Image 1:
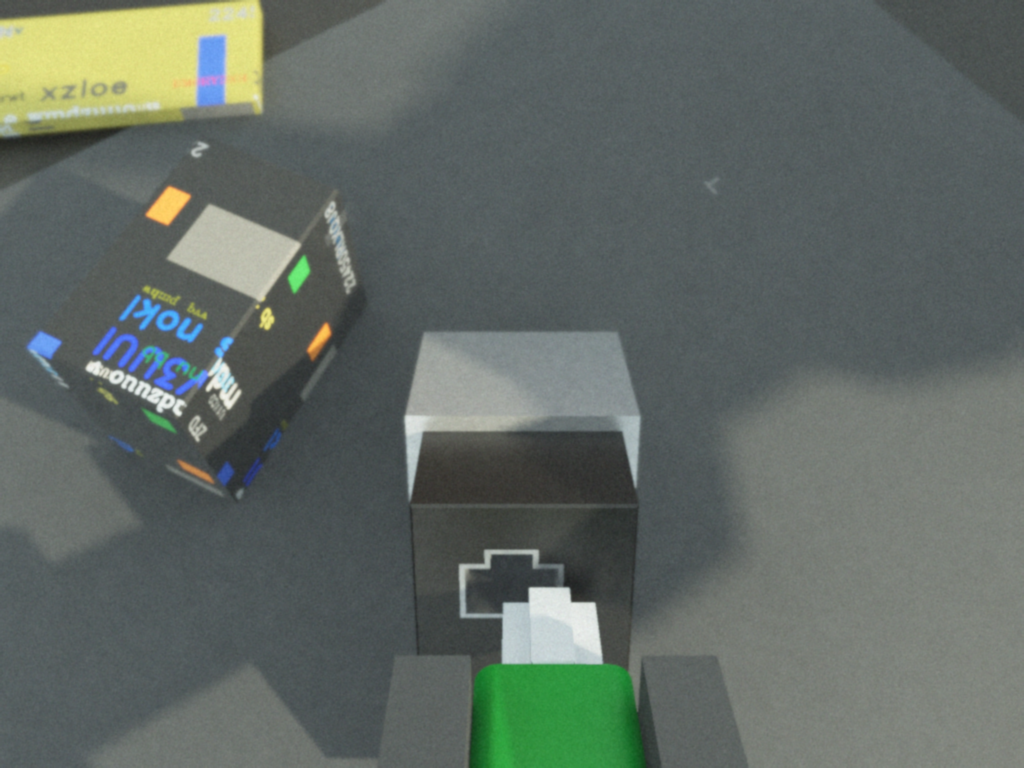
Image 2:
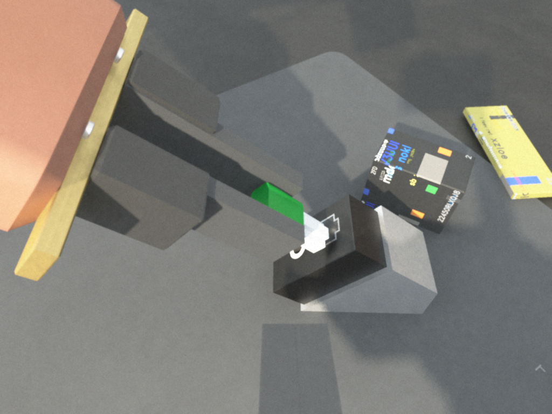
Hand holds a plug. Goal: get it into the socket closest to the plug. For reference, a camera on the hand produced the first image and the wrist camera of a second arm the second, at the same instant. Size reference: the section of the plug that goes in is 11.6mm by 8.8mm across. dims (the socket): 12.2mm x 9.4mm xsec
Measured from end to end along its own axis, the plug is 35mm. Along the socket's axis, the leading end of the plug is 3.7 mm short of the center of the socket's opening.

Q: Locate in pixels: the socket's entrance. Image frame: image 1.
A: (511, 591)
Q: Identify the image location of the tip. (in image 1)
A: (548, 623)
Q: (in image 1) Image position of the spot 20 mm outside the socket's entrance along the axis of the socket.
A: (511, 698)
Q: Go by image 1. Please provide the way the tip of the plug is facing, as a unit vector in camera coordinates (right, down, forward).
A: [0.00, -0.37, 0.93]
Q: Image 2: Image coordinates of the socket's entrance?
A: (328, 230)
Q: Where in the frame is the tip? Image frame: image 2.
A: (319, 238)
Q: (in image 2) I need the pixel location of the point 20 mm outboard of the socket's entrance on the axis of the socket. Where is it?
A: (294, 212)
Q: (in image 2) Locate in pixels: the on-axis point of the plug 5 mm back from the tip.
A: (311, 234)
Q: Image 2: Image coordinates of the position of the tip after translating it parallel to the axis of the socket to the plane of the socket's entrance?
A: (325, 241)
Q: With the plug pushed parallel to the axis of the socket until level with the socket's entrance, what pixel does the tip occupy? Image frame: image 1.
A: (547, 605)
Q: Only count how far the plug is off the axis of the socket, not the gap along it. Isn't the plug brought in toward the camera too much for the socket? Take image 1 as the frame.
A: No
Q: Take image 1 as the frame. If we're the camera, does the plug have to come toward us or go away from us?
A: toward us
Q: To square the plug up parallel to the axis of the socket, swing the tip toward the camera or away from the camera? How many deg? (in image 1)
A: Toward, 2.8 degrees
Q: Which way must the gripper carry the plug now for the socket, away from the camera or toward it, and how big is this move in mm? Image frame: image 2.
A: Away from the camera, 1.7 mm.
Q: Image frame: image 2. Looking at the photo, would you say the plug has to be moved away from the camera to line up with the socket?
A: Yes
